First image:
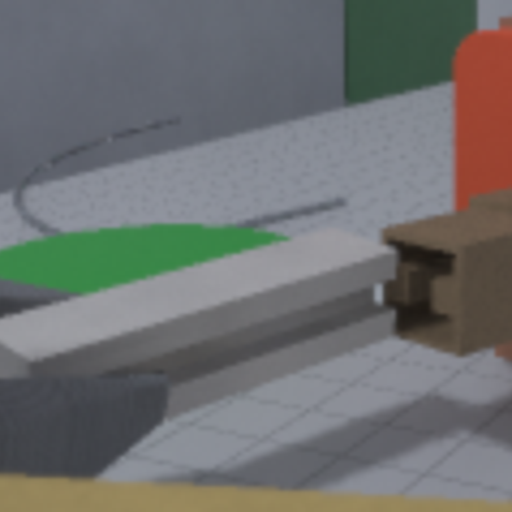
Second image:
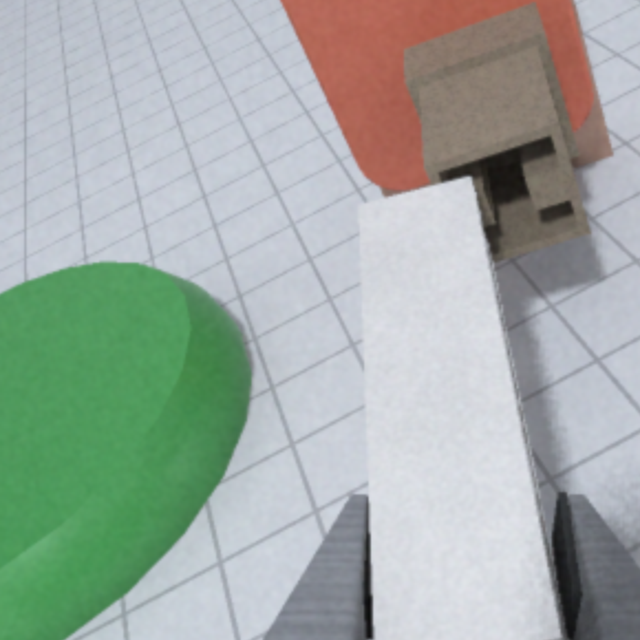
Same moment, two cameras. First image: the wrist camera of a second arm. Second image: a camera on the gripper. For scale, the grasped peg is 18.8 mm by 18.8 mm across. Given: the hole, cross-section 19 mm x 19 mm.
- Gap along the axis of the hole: 2 mm
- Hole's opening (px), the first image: x=420, y=291
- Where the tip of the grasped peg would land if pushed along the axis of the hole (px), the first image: x=370, y=279

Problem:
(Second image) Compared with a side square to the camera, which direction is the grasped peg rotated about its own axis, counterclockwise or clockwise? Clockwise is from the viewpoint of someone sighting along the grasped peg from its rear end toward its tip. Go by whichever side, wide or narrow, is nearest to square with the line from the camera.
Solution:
Counterclockwise
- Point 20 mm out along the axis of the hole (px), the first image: x=345, y=312

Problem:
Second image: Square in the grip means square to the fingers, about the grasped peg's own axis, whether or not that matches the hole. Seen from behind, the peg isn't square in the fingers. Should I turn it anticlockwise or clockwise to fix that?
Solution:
clockwise

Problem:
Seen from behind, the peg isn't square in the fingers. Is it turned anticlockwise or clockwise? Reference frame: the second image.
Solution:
anticlockwise

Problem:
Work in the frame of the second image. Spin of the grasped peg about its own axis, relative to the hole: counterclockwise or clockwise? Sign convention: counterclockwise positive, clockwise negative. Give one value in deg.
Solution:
-6

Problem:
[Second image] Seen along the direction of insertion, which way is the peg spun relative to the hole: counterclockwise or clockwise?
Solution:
It's spun clockwise.
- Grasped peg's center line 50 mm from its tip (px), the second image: x=456, y=463
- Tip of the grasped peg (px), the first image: x=363, y=281
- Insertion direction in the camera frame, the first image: [0.75, -0.19, 0.64]
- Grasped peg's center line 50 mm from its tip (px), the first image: x=165, y=344

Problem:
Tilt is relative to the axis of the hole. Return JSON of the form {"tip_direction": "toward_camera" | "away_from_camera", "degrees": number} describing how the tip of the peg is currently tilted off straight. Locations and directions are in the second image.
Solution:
{"tip_direction": "toward_camera", "degrees": 2}

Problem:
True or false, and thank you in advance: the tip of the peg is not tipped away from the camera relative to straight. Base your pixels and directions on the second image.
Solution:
True
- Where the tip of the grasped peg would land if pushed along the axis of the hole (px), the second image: x=427, y=228
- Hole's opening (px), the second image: x=510, y=201

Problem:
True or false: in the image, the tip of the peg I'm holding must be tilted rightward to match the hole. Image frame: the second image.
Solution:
True
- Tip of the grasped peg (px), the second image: x=428, y=235

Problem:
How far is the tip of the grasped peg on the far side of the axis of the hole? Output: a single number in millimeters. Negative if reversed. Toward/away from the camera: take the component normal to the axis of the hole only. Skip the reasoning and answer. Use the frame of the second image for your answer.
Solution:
3

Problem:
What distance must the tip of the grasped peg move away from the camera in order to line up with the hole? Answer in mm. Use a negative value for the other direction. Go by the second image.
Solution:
-3

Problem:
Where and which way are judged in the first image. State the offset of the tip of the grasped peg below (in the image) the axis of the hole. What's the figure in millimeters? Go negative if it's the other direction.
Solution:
-5

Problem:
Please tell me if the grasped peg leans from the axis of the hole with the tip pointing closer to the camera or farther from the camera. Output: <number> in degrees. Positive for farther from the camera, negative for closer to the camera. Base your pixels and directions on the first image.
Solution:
1
